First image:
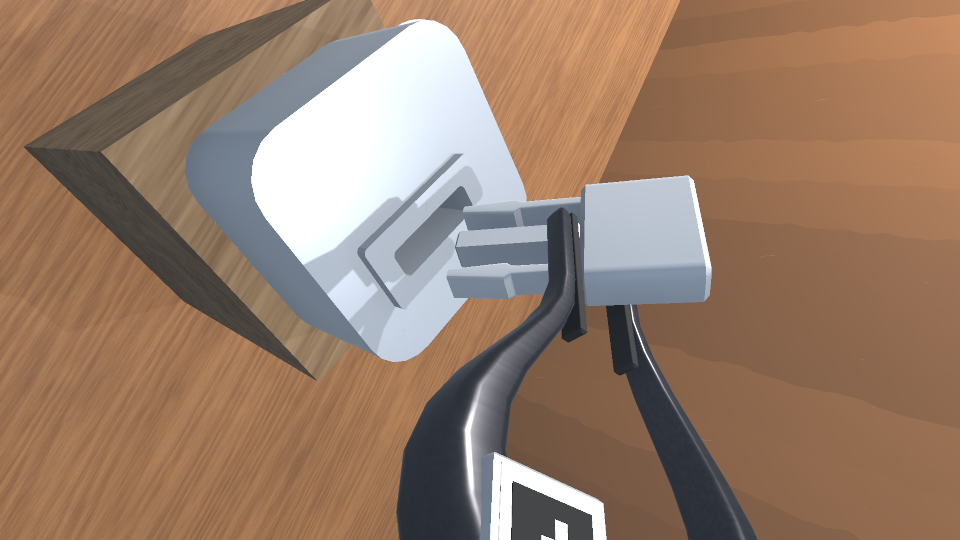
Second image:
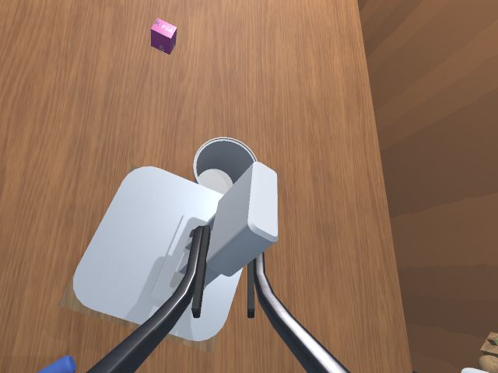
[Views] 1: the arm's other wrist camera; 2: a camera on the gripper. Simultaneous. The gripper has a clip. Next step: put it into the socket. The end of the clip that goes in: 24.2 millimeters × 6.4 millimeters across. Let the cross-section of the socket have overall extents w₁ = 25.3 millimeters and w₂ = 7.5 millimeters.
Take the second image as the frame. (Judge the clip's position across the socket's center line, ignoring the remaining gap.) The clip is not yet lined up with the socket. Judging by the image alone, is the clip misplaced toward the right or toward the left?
Toward the left
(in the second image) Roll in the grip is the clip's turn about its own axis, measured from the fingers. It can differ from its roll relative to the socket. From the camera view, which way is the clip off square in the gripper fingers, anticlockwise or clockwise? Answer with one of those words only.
clockwise
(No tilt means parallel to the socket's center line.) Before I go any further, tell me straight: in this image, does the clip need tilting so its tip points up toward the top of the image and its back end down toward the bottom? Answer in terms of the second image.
Yes
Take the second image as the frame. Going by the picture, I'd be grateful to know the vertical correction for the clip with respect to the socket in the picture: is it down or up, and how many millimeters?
Up, 4 mm
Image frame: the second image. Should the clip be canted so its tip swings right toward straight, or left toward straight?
Right
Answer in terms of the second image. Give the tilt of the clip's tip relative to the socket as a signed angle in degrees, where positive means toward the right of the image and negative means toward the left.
-20°
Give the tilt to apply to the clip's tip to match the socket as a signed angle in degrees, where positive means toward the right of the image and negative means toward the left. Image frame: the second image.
+20°
